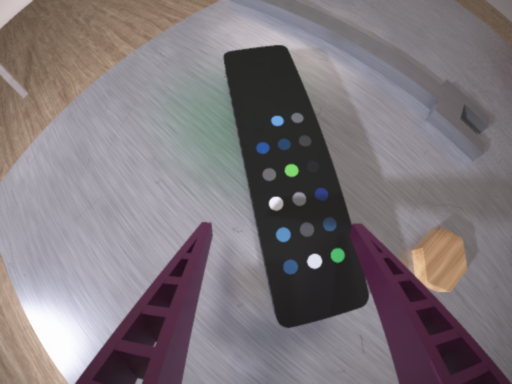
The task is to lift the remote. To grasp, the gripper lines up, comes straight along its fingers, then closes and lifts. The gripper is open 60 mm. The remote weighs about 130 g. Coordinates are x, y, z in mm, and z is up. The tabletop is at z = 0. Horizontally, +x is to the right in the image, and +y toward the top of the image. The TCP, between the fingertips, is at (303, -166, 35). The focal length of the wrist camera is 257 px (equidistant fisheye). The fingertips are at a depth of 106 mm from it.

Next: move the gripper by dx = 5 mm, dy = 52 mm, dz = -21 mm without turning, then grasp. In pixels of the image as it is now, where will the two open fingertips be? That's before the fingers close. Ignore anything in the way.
(233, 145) and (336, 147)

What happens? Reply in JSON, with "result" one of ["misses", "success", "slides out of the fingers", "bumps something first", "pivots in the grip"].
{"result": "success"}

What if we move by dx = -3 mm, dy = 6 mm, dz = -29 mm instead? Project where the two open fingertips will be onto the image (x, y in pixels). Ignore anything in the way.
(216, 227) and (327, 228)

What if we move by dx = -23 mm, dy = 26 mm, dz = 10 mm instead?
(160, 164) and (299, 164)
